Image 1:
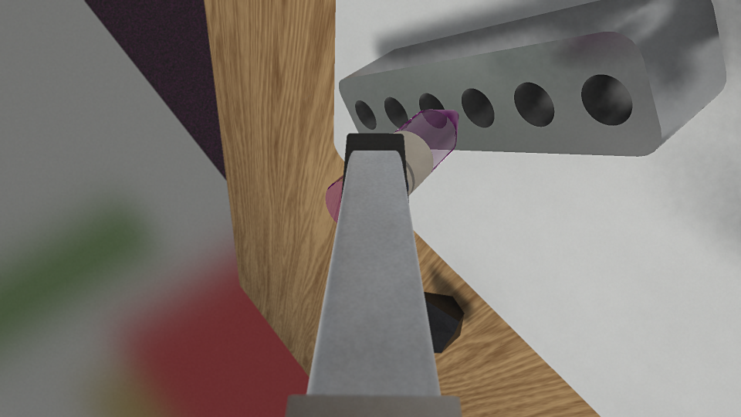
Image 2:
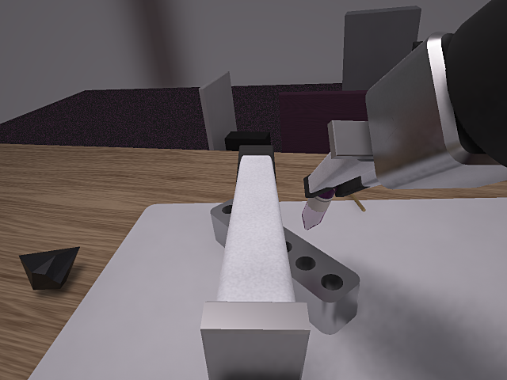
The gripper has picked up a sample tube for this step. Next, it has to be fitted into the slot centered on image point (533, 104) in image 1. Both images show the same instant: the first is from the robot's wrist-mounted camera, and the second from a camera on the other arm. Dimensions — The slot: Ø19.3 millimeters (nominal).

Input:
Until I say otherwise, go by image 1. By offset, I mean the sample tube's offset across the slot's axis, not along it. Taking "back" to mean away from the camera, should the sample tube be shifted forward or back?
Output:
forward
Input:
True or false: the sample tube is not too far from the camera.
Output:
False
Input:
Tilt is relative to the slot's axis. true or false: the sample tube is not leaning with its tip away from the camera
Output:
false
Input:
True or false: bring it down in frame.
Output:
True
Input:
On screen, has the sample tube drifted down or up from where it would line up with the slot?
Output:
Up
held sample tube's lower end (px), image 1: (453, 115)
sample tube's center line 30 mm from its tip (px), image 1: (415, 150)
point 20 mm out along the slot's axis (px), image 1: (499, 129)
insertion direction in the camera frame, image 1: [0.75, -0.53, 0.39]
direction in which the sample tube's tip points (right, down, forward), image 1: [0.53, -0.51, 0.68]
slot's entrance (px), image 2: (305, 263)
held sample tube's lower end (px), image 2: (306, 228)
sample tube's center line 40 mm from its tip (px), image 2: (319, 200)
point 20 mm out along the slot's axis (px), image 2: (305, 247)
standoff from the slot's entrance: 3.1 cm
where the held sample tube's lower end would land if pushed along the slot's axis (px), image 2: (307, 252)
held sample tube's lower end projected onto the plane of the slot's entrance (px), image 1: (506, 79)
